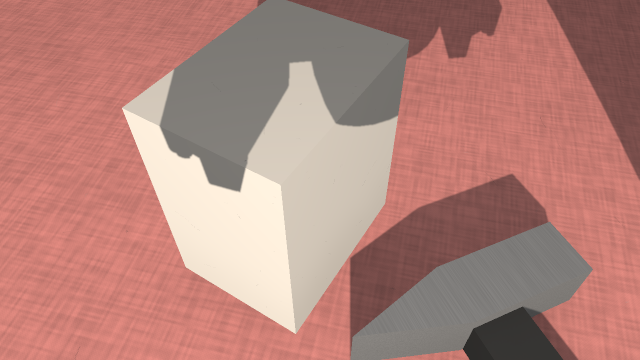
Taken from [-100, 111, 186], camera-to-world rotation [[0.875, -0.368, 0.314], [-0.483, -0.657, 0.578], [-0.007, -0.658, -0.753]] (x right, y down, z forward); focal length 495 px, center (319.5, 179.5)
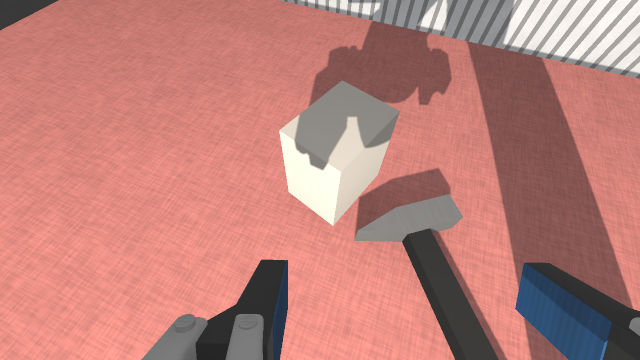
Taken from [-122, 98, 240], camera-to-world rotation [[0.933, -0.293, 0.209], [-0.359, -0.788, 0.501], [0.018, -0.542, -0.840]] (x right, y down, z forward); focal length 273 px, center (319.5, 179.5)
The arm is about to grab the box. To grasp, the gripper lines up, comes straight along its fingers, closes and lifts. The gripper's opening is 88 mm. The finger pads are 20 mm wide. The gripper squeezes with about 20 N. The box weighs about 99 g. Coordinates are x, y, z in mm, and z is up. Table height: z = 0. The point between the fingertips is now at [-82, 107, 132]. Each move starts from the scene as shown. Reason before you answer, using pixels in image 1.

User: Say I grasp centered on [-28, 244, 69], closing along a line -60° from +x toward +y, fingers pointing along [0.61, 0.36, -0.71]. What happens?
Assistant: Open fingertips: [226, 47] and [426, 121]
Their height above the table: 69 mm
Way in: clear.
The fingers overlap it by 39 mm from their tips.
Width at the pads: 57 mm
Once gripped, the pads press on it head-on.
Weight: about 99 g
Center of mass: [284, 167]
The pads can hold that.
Answer: It's held firmly, and lifts cleanly.

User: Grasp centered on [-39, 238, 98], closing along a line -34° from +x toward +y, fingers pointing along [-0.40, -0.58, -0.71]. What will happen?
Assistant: Open fingertips: [161, 22] and [434, 35]
Their height above the table: 98 mm
Way in: clear.
Between the pads: nothing. They close 2 mm short of it.
Answer: The fingers miss it, and close on air.
